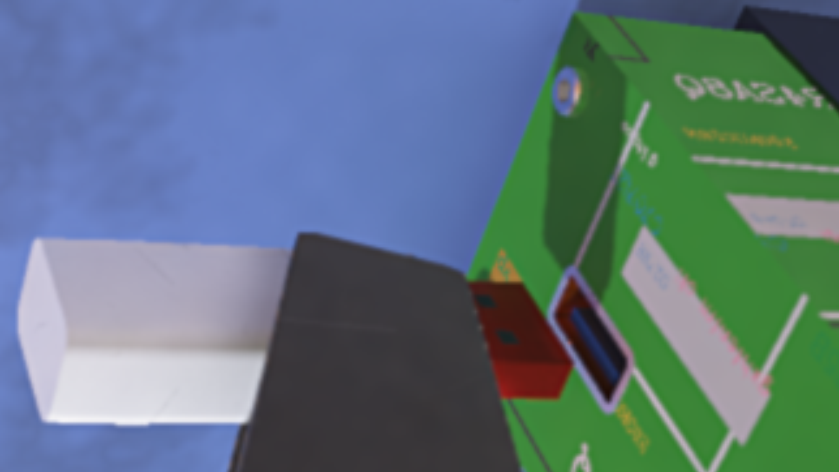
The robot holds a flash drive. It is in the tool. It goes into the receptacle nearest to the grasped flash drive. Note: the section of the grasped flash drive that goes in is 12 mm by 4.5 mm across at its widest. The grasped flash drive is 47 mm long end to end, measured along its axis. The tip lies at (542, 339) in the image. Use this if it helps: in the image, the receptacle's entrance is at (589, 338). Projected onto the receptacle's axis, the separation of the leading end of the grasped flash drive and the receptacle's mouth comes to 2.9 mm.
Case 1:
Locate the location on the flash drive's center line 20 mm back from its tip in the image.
(344, 335)
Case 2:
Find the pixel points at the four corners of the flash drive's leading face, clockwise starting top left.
(524, 280), (577, 362), (560, 401), (509, 318)
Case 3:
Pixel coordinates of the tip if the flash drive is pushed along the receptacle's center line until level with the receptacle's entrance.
(569, 340)
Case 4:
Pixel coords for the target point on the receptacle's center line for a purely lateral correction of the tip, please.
(562, 337)
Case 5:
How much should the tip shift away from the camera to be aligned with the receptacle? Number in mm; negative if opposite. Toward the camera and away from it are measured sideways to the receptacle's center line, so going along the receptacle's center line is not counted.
-3
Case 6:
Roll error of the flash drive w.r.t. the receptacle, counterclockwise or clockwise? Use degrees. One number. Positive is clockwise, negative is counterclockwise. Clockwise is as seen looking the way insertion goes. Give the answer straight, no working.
-0.9
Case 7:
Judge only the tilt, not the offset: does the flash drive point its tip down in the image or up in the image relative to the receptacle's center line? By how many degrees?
0.0 degrees
